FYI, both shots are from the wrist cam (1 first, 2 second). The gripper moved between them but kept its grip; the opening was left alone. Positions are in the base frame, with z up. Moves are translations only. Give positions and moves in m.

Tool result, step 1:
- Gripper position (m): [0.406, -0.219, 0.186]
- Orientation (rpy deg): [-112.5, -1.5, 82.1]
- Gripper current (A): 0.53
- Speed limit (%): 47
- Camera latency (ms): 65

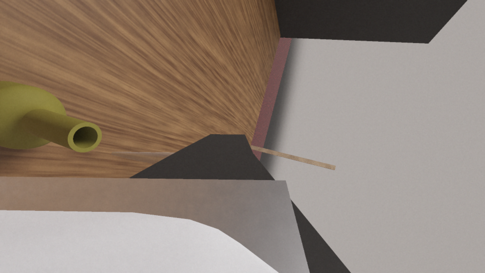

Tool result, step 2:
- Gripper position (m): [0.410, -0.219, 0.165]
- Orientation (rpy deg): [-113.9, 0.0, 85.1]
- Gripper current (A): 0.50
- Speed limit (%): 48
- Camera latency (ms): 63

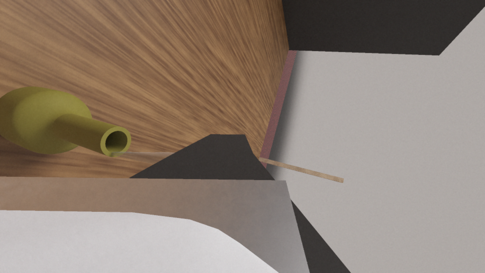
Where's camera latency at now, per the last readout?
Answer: 63 ms
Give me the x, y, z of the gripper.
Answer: [0.410, -0.219, 0.165]
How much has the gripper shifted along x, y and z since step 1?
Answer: [0.004, 0.000, -0.021]
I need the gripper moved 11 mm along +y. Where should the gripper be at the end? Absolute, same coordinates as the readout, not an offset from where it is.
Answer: [0.410, -0.208, 0.165]
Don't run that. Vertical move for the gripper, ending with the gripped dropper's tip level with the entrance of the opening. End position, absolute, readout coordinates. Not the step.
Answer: [0.410, -0.219, 0.165]
